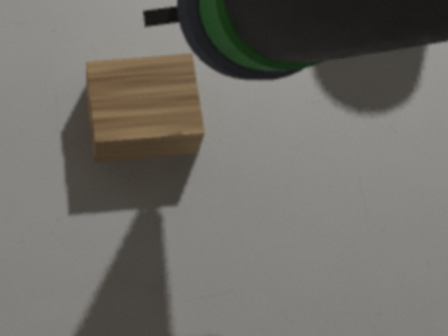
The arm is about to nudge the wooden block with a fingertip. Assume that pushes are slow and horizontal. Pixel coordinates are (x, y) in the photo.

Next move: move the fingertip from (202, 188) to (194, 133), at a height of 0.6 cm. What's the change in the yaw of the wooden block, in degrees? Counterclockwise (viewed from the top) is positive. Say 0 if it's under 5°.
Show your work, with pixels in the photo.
In the photo, it goes mostly up.
The center of mass is at (142, 108). Projected to the push's height, it's at (141, 114).
The push's line passes right of the center of mass.
Pushing up, right of the center of mass, turns it counterclockwise.
Answer: 15
